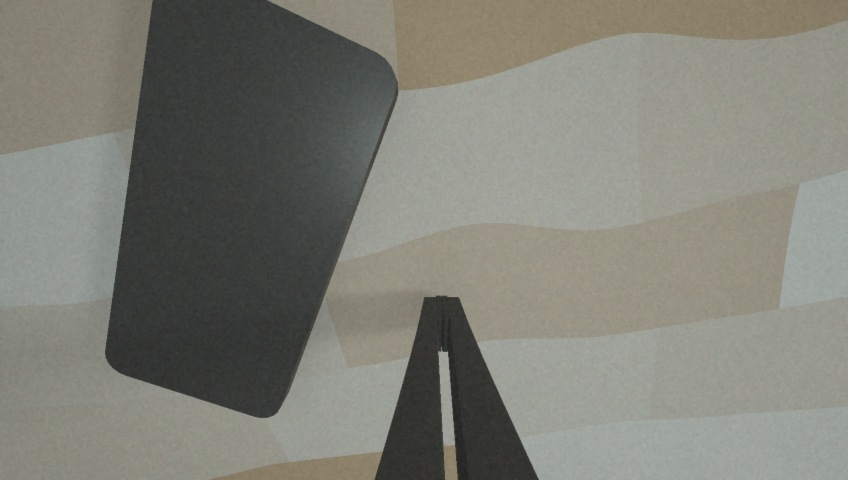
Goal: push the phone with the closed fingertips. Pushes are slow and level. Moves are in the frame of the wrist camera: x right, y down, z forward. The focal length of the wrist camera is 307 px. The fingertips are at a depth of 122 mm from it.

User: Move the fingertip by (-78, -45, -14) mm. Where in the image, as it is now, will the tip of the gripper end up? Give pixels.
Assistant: (220, 191)

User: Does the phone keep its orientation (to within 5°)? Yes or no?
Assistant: No
